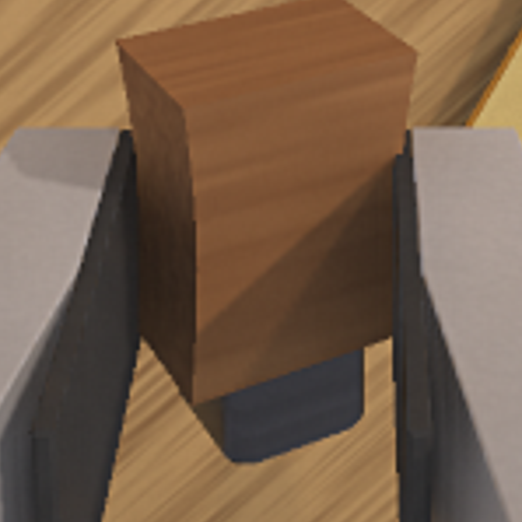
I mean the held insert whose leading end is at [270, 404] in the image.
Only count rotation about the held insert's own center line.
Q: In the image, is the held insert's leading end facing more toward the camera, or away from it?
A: Away
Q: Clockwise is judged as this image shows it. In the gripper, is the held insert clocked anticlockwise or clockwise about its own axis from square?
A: Anticlockwise
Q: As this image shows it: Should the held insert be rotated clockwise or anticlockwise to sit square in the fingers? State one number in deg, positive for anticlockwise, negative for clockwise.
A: -29
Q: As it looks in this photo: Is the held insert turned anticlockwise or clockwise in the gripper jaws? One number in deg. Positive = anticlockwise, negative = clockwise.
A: 29
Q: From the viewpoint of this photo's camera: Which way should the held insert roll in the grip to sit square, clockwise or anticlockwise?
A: Clockwise
